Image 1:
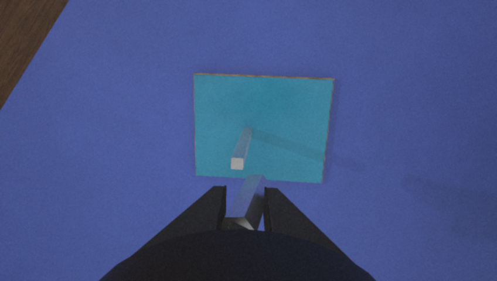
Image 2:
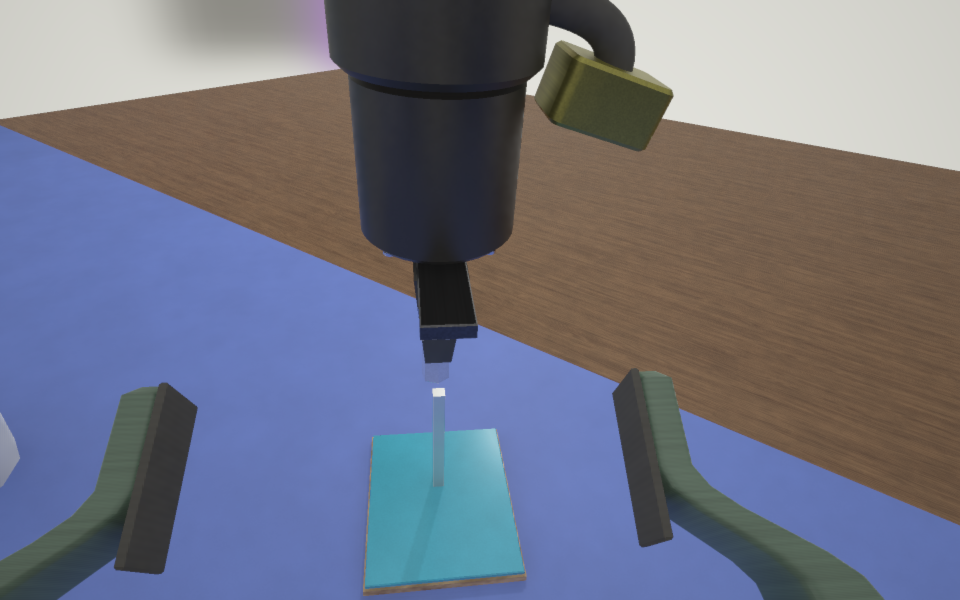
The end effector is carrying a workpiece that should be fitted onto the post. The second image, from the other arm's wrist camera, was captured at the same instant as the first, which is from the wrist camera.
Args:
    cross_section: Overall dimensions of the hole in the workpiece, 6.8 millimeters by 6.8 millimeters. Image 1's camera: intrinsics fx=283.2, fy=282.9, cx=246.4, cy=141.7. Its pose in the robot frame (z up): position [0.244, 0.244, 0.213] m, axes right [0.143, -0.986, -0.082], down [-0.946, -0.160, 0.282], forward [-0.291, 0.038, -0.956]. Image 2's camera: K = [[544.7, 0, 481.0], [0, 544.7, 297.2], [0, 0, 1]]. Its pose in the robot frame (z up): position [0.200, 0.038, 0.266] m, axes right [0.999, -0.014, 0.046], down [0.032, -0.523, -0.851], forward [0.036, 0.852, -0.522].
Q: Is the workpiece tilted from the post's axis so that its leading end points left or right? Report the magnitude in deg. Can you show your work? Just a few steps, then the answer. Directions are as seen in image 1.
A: Leading end at (256, 186)
30 mm back along its center line: (241, 221)
If it were straight, that would be at (252, 223)
The difference has a component of 11.2 px left
At about 2.85 px/mm, that's 11.2 / 2.85 = 3.9 mm
Its back end leans asin(3.9 / 30) = 7° that way, so its leading end points right
So: 7 degrees right

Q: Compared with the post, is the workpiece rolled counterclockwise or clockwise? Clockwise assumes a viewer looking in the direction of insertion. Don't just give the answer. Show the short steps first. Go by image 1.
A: Across its leading end, its midline runs from (245, 180) to (268, 191)
Matched to the post, that would run from (244, 184) to (269, 187)
So it's rolled about 20° clockwise
So: clockwise

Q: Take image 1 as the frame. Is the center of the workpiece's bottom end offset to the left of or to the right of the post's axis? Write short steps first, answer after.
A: Leading end at (256, 186), post at (237, 163)
Gap along the axis ≈ 20.2 mm
Pushed straight on, it lands at (258, 169)
Its miss has a component of 22.4 px right
Scale that way ≈ 1.92 px/mm
Offset = 22.4 / 1.92 = 11.7 mm
So: right

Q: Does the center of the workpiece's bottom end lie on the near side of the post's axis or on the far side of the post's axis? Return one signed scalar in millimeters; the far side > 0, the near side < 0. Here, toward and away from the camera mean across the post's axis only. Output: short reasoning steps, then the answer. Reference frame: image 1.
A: Image 1: leading end at (256, 186), post at (237, 163)
Image 2: leading end at (435, 376), post at (438, 392)
Let g be the gap along the axis, d the offset away from image 1's camera, and s the offset to the right in image 1
s ≈ 11.7 mm
In image 1 it looks 6.9 mm out along the axis: 0.37 g + 0.92 d - 0.1 s = 6.9
In image 2 it looks 7.5 mm out along the axis: 0.75 g + 0.07 d - 0.66 s = 7.5
Solving: g = 20.2 mm, d = 0.6 mm
So: 0.6

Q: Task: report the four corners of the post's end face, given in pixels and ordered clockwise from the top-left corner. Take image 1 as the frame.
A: (231, 157), (243, 158), (243, 169), (230, 169)

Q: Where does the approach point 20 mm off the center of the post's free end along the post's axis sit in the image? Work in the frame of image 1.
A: (232, 179)

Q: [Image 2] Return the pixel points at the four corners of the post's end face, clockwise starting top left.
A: (432, 388), (444, 387), (445, 396), (432, 396)

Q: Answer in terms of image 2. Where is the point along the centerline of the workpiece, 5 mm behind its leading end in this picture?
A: (435, 367)

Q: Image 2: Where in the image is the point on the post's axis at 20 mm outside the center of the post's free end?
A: (439, 361)

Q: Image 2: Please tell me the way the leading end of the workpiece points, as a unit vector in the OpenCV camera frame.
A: [-0.03, 0.91, 0.41]

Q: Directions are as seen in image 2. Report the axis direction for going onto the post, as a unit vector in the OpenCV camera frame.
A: [-0.05, 0.85, 0.52]

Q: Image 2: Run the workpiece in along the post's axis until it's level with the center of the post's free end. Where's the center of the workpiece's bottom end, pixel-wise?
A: (435, 407)

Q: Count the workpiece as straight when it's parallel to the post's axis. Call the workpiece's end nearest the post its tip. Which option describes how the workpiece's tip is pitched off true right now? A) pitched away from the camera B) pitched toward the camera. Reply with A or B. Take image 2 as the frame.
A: B

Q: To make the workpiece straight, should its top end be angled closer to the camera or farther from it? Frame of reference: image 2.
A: It should be angled closer to the camera.

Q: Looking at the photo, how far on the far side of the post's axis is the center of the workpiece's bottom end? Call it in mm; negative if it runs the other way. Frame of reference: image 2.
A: -11.6

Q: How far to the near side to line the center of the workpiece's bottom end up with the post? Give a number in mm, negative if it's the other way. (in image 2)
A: -11.6
